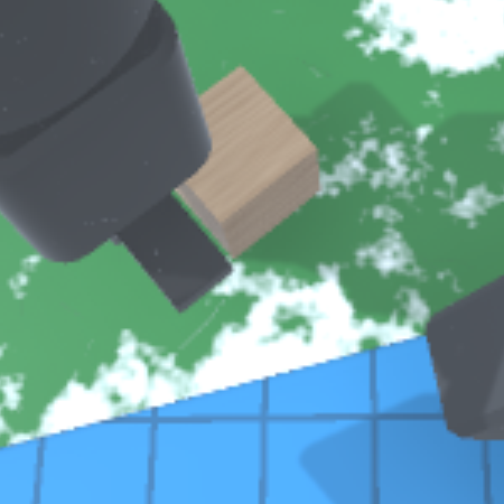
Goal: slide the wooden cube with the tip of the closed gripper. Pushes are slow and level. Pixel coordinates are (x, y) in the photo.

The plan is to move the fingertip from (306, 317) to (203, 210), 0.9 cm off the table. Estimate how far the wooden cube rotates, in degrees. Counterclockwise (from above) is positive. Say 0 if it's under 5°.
-66
